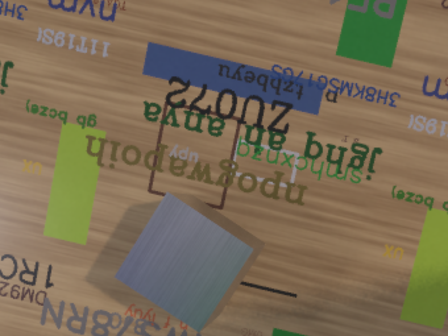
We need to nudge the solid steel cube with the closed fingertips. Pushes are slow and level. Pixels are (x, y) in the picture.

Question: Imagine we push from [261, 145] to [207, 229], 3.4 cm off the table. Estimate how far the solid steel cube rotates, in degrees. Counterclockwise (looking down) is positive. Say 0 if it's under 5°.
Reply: 0
